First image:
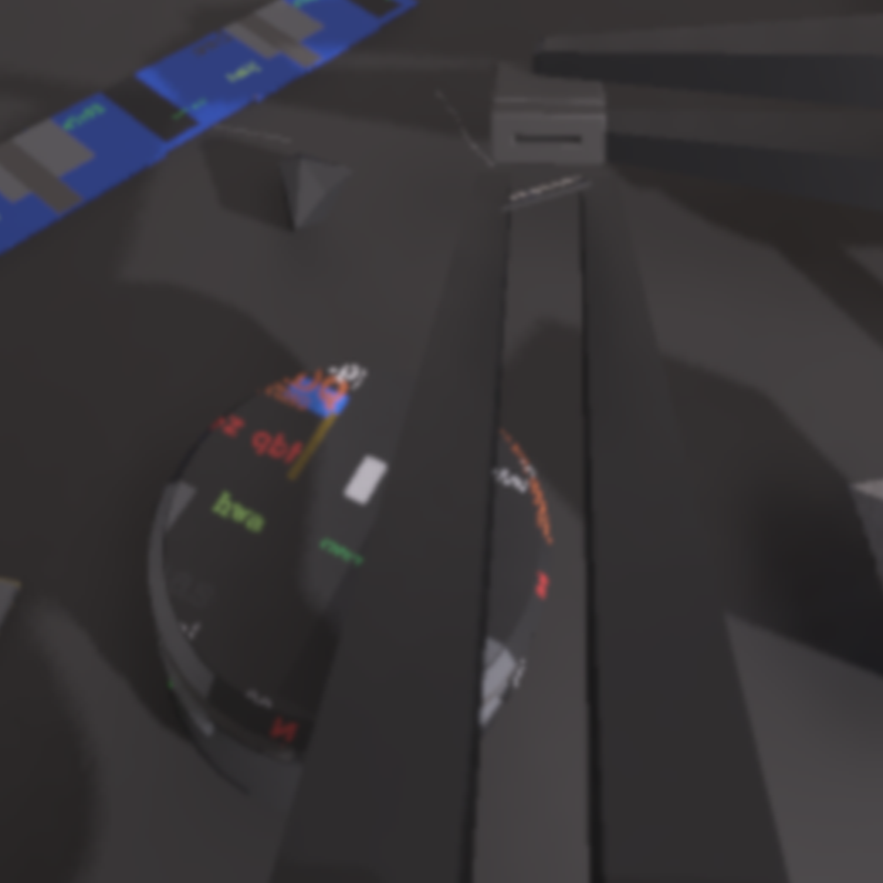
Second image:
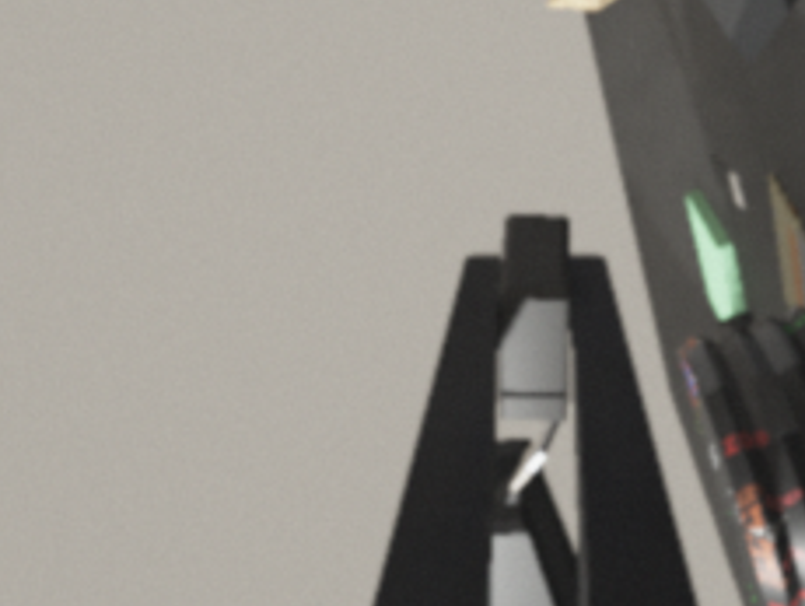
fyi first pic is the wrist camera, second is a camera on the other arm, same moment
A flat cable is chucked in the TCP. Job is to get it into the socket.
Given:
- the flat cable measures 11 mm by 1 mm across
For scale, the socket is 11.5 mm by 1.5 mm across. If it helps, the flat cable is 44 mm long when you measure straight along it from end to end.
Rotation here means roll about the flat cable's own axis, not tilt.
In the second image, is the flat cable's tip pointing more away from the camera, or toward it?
toward

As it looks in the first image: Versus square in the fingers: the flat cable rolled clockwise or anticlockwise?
anticlockwise

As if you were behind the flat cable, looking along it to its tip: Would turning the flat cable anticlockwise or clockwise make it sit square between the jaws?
clockwise

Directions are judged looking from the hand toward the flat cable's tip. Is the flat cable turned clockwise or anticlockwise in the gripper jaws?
anticlockwise
